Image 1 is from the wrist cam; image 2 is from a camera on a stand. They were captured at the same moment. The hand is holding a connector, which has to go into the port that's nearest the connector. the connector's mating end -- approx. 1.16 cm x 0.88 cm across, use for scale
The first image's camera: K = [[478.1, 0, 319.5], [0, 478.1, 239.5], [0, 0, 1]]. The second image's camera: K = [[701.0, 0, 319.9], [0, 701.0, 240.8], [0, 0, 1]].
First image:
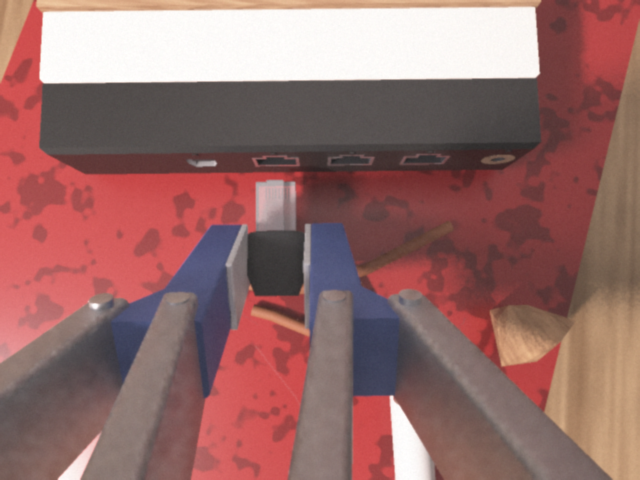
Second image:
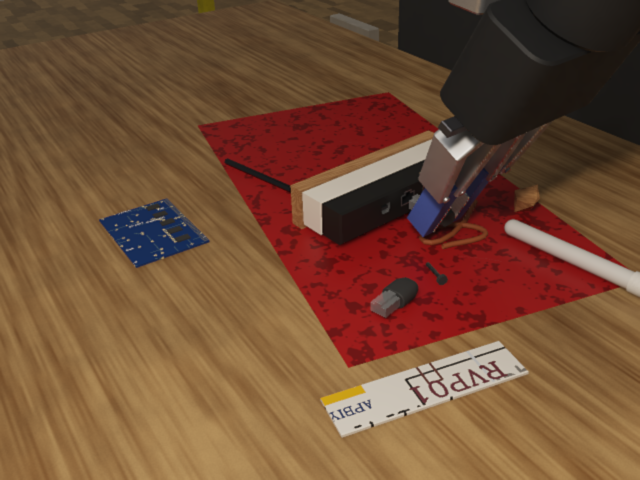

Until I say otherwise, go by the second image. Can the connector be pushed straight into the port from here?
Yes. It's lined up and straight, so push it straight in.
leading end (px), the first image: (276, 184)
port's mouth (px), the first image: (276, 162)
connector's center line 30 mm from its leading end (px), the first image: (276, 283)
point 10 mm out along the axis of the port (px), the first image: (276, 194)
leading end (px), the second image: (414, 201)
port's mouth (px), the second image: (407, 198)
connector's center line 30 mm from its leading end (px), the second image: (444, 217)
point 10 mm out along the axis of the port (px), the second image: (417, 203)
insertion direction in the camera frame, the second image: [-0.63, -0.40, 0.66]
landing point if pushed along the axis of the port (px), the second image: (407, 198)
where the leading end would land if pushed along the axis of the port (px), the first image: (276, 162)
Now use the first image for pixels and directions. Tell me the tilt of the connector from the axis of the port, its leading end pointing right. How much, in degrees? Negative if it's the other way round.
0
